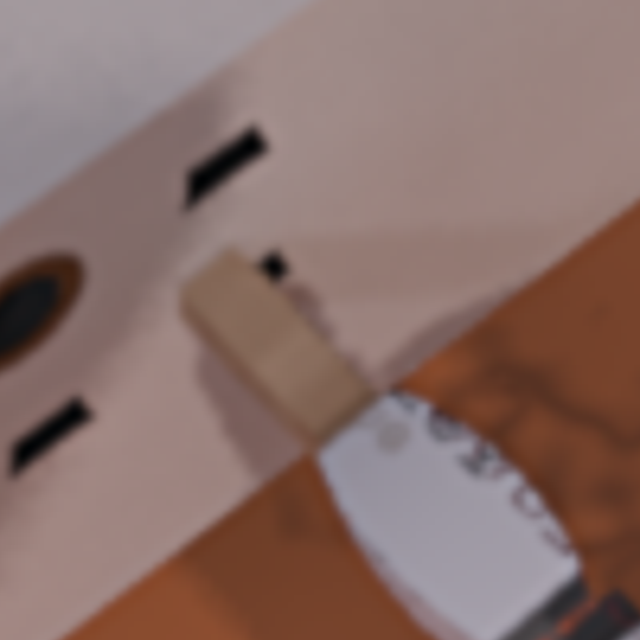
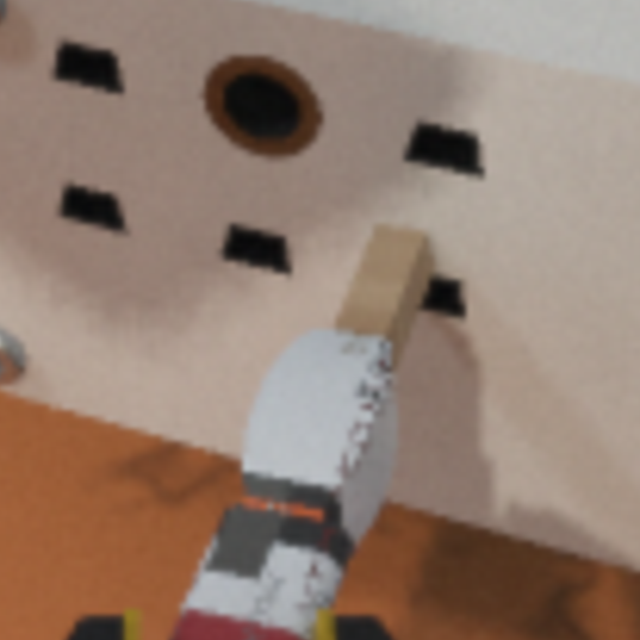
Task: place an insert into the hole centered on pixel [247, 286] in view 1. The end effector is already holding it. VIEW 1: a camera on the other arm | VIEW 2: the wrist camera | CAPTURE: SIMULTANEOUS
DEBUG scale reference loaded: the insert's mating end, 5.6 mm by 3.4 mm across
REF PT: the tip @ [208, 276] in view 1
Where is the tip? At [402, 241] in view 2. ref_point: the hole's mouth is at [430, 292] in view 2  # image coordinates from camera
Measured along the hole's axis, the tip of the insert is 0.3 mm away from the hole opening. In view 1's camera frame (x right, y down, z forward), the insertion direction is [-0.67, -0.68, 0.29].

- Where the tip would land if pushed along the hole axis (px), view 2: [403, 239]
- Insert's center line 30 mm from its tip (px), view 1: [536, 622]

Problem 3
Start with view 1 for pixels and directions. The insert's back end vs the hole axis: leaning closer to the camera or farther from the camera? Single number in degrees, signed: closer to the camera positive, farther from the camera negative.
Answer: -3.0

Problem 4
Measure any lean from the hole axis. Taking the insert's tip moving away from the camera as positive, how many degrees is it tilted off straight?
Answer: -3.0°

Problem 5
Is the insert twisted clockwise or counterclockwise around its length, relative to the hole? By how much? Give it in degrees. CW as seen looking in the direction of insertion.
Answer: Unclear from this view: probably between 16.0° clockwise and 12.0° counterclockwise. I'd look again from closer, or from another side.
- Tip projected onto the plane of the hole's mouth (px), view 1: [206, 273]
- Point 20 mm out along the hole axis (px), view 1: [455, 507]

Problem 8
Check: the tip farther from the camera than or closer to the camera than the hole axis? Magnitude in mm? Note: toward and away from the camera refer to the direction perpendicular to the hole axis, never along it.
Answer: Closer, 6 mm

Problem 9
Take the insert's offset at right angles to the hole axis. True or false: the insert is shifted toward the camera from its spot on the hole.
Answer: True
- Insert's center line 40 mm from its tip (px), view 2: [253, 617]
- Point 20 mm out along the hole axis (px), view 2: [361, 455]

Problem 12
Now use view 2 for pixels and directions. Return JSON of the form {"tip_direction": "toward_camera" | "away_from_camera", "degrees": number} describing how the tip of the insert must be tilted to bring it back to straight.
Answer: {"tip_direction": "away_from_camera", "degrees": 2.5}

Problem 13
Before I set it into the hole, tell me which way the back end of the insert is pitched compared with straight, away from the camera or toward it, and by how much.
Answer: Away from the camera by 2.5°
